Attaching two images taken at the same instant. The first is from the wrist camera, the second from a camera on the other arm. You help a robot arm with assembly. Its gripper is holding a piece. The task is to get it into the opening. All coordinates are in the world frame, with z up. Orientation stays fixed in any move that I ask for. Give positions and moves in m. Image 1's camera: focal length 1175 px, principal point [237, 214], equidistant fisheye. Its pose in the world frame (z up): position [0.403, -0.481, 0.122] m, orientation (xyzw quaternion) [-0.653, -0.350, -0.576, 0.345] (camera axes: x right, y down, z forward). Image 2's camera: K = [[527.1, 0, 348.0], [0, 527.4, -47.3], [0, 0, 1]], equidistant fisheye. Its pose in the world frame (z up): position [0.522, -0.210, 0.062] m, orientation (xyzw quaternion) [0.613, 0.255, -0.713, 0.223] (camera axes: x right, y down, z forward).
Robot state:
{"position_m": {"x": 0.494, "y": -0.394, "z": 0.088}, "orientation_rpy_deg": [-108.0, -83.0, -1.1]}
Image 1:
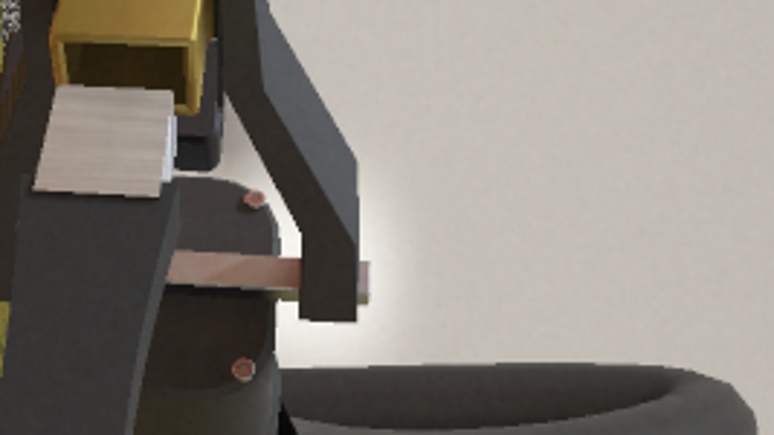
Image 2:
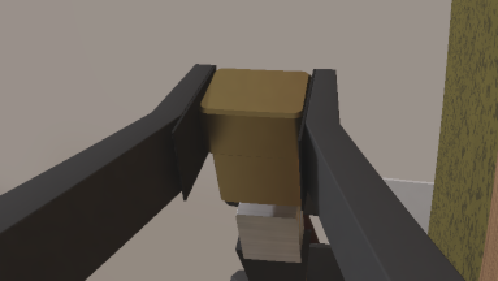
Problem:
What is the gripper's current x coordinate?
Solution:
0.494
